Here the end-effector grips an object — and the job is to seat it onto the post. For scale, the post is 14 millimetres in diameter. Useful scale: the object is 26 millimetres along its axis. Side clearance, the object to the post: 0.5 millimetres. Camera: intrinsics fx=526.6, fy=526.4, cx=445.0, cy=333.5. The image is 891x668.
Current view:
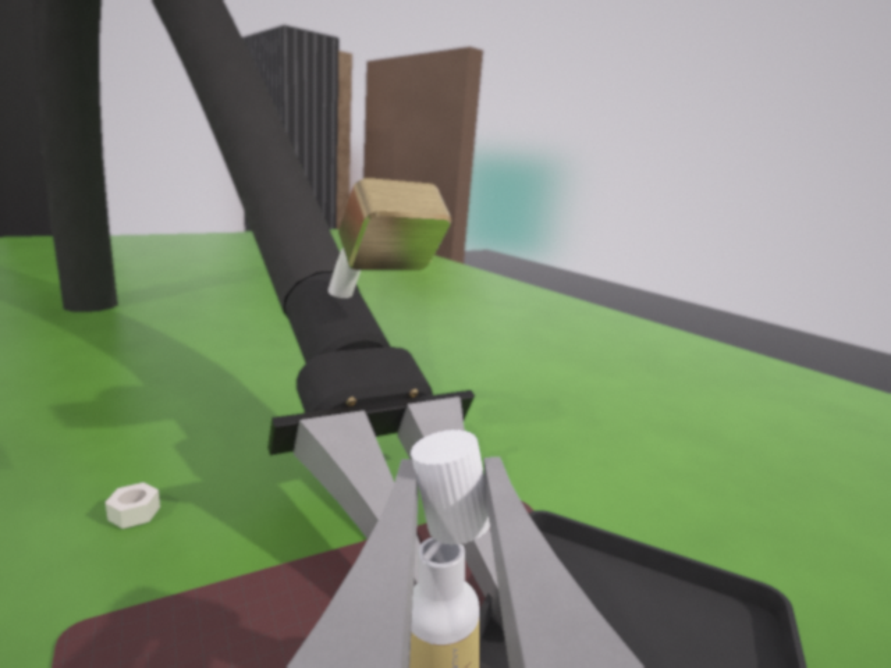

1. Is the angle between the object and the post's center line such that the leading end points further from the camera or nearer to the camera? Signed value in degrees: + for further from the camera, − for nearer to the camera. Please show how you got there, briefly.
Leading end at (460, 523)
20 mm back along its center line: (447, 464)
If it were straight, that would be at (459, 462)
The difference has a component of 0.1 px nearer to the camera
At about 1.78 px/mm, that's 0.1 / 1.78 = 0.1 mm
Its tail end leans asin(0.1 / 20) = 0° that way
Answer: 0
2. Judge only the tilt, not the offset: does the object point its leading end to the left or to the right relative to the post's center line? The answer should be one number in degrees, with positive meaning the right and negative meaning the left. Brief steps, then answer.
Leading end at (460, 523)
20 mm back along its center line: (447, 464)
If it were straight, that would be at (459, 462)
The difference has a component of 12.0 px to the left
At about 3.48 px/mm, that's 12.0 / 3.48 = 3.4 mm
Its tail end leans asin(3.4 / 20) = 10° that way, so its leading end points to the right
Answer: 10
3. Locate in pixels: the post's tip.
(441, 550)
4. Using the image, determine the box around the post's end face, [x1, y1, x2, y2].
[418, 535, 464, 566]
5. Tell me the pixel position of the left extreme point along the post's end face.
(418, 550)
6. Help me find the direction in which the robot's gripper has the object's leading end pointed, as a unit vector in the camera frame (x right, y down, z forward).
[0.19, 0.94, 0.27]
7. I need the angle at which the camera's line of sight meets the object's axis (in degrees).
55°
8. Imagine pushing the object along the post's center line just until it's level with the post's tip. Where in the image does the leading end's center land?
(460, 549)
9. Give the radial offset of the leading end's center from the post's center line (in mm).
5.8 mm
